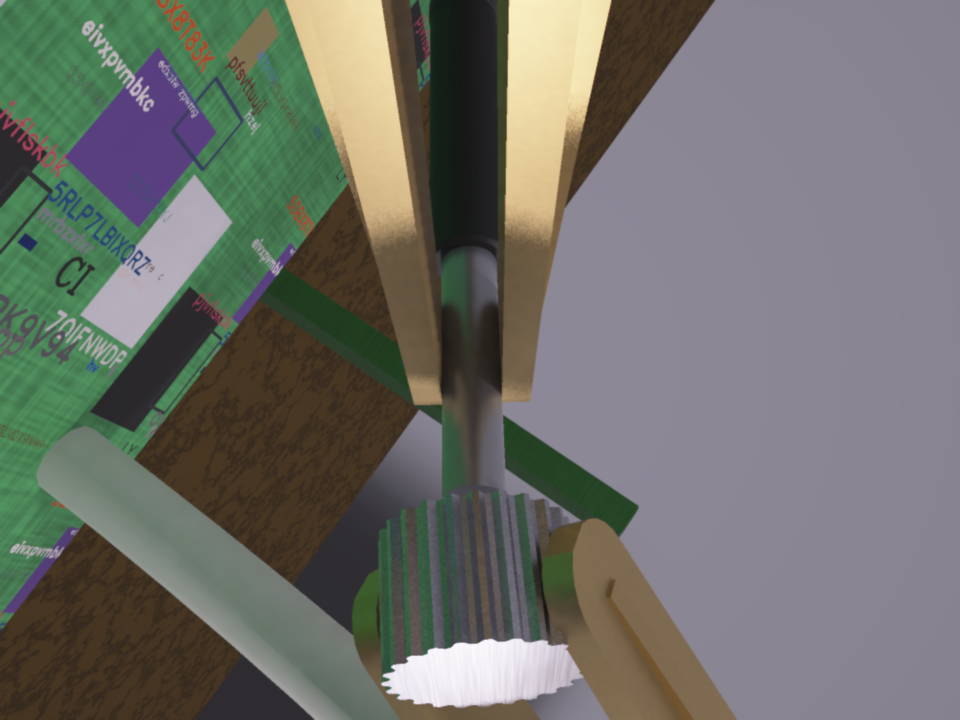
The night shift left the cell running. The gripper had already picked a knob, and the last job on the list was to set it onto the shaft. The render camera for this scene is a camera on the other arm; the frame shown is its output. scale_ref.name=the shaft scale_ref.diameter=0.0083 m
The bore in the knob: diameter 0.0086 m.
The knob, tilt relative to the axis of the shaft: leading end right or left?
left

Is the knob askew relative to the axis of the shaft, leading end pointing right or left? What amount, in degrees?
left, 3 degrees

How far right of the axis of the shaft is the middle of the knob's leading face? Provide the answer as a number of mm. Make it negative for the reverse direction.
0

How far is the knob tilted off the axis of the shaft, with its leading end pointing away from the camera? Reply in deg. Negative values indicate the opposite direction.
2

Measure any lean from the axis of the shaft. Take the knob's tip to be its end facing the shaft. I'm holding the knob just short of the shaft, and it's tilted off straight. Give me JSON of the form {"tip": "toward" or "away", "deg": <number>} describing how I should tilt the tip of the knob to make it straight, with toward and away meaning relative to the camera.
{"tip": "toward", "deg": 2}
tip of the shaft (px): (474, 499)
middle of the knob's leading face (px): (474, 535)
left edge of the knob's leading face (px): (385, 542)
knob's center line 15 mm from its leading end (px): (484, 652)
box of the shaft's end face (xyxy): [442, 485, 506, 512]
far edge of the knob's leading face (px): (475, 571)
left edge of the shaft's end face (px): (442, 499)
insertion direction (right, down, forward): [-0.02, -0.84, 0.54]
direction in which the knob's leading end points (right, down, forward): [-0.08, -0.81, 0.58]
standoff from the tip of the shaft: 5 mm
